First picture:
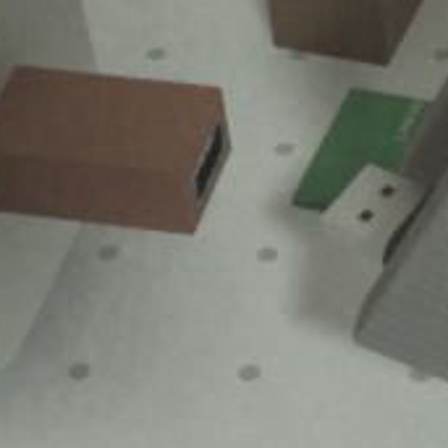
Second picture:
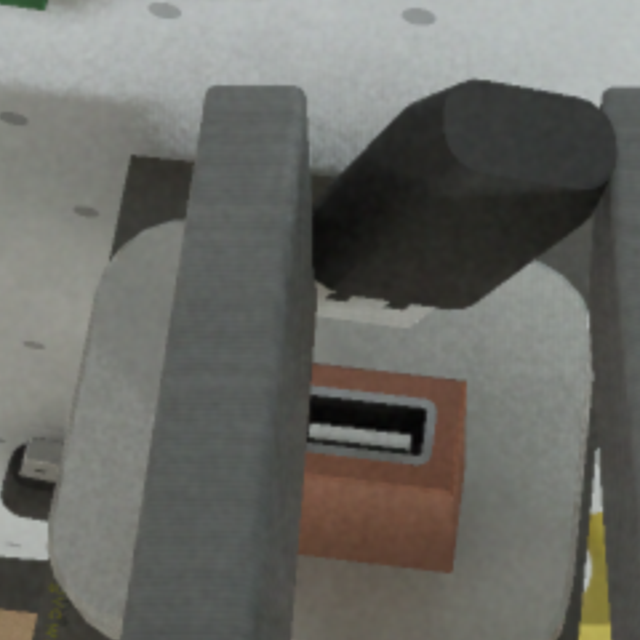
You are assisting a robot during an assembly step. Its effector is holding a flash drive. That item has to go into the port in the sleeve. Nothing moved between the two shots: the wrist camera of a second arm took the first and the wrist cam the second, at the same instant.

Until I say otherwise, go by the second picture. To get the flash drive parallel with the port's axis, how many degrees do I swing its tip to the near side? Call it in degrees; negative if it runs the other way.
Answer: +6
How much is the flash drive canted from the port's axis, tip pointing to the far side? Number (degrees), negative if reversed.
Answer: +6
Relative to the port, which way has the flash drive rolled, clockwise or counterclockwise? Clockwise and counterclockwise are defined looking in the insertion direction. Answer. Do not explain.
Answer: counterclockwise
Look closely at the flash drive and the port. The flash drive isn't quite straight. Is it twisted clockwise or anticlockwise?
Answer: anticlockwise
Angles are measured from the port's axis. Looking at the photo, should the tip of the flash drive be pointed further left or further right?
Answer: It should be pointed further right.
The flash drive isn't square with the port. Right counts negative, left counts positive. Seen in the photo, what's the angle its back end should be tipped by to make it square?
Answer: 22°
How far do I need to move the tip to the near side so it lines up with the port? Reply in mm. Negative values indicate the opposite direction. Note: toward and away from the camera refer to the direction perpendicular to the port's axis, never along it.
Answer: +6
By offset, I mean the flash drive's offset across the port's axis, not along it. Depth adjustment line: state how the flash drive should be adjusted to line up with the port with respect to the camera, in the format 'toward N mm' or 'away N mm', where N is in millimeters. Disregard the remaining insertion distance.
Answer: toward 6 mm
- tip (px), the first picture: [346, 199]
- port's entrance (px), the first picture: [209, 161]
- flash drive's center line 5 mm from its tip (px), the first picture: [374, 212]
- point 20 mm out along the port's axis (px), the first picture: [345, 176]
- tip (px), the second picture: [345, 296]
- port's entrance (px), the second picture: [360, 424]
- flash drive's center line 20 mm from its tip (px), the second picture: [431, 221]
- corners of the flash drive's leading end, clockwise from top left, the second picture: [281, 262], [410, 281], [409, 329], [279, 311]
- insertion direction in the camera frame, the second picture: [0.02, 0.41, 0.91]
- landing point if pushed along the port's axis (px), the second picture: [355, 368]
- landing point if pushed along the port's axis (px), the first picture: [216, 184]
